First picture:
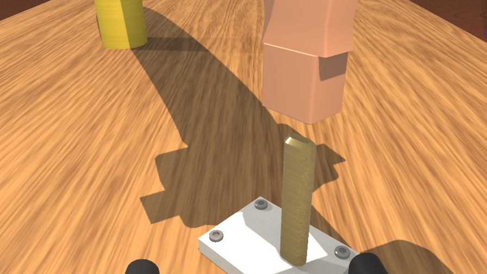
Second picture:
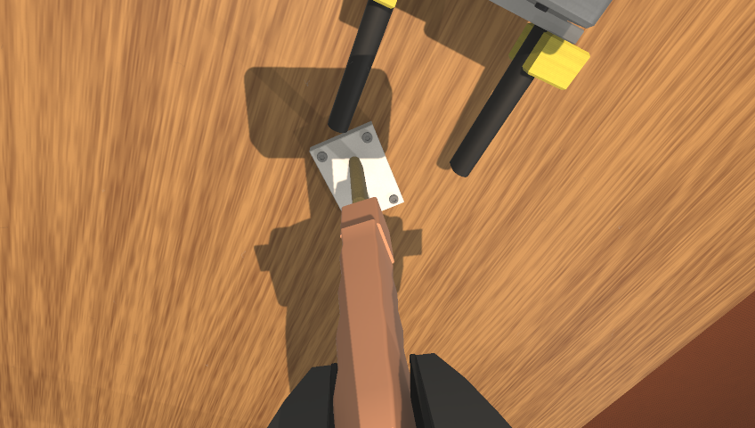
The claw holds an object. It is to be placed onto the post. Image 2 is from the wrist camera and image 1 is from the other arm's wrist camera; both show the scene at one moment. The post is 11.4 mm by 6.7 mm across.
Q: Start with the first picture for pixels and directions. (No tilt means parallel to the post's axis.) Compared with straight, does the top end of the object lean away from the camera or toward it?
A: away

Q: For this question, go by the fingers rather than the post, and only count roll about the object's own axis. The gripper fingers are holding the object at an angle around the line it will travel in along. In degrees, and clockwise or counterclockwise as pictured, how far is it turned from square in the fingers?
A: 15 degrees, counterclockwise

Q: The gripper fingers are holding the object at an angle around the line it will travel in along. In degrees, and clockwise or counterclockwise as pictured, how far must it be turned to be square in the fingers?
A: 15 degrees, clockwise

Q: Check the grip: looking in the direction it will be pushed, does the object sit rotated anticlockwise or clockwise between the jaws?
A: It sits rotated anticlockwise between the jaws.

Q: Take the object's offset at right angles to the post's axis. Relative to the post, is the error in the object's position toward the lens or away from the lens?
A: Toward the lens

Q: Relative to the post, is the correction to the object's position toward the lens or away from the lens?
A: Away from the lens

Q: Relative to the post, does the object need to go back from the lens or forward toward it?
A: Back from the lens, 1.4 mm.

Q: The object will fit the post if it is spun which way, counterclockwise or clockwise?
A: counterclockwise

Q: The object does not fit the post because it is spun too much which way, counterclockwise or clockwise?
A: clockwise
